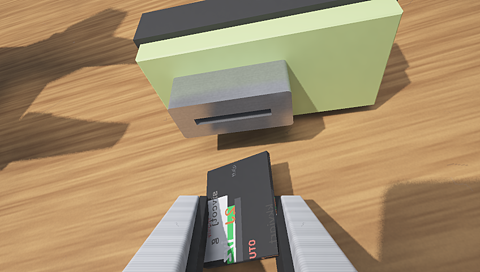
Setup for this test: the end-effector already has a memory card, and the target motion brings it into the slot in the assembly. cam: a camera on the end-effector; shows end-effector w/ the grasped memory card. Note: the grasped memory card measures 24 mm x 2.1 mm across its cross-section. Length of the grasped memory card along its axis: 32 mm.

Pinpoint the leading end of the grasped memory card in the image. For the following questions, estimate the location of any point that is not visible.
[237, 162]
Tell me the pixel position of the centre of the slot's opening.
[232, 117]
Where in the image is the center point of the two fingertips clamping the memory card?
[240, 207]
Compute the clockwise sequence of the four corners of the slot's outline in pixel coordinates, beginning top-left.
[193, 119], [270, 108], [271, 115], [197, 125]
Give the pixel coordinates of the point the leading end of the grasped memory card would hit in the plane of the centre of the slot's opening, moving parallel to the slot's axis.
[236, 141]
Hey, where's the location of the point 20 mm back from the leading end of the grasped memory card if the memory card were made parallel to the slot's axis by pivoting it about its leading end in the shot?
[237, 220]
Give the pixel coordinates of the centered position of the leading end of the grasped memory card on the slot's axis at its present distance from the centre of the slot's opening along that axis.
[232, 139]
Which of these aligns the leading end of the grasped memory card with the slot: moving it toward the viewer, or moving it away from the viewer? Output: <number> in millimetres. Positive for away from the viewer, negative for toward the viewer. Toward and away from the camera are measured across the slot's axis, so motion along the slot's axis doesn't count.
-14.0
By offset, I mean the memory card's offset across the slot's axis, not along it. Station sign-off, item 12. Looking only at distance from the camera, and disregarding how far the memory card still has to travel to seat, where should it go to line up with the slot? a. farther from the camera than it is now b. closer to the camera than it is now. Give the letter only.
b
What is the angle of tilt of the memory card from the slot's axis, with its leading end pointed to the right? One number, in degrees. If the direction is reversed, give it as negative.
-1
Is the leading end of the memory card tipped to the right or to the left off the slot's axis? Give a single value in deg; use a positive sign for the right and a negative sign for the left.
-1
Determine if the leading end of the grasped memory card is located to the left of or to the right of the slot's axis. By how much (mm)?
1.5 mm right
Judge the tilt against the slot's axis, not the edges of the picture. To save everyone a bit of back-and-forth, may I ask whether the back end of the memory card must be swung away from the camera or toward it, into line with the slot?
Away
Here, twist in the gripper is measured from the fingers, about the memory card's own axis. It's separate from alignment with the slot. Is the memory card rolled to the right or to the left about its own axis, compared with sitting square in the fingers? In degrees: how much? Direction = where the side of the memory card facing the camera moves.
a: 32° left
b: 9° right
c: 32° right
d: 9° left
a
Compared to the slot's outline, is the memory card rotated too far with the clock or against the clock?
against
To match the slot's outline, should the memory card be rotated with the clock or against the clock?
with
